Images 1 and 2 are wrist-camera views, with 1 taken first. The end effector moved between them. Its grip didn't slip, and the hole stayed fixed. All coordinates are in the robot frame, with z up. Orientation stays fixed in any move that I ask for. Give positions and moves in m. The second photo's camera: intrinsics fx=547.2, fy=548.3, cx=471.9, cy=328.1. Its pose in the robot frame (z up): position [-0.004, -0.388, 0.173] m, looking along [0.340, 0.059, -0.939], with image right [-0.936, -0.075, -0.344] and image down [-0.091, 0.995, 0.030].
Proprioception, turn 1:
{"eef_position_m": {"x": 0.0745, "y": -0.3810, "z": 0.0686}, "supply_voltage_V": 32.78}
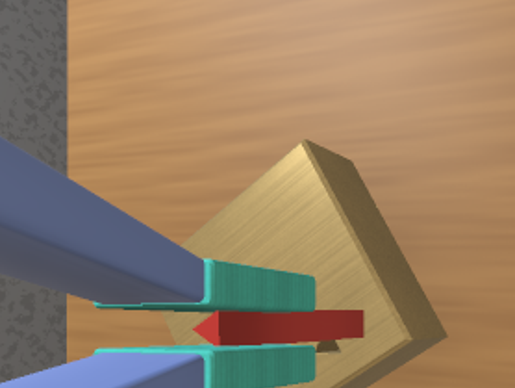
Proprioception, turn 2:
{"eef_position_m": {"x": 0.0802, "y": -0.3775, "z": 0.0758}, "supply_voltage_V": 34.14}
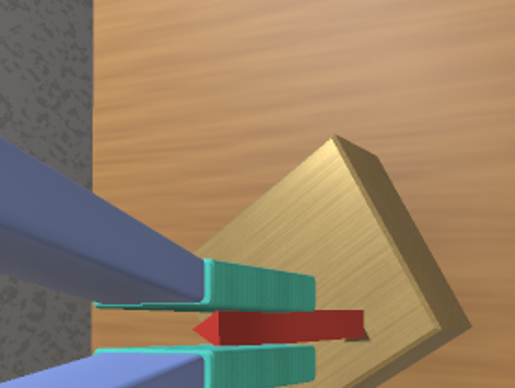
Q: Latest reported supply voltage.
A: 34.14 V
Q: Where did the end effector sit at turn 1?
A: {"x": 0.0745, "y": -0.3810, "z": 0.0686}
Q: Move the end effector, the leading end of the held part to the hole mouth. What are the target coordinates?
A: {"x": 0.0851, "y": -0.3739, "z": 0.0674}
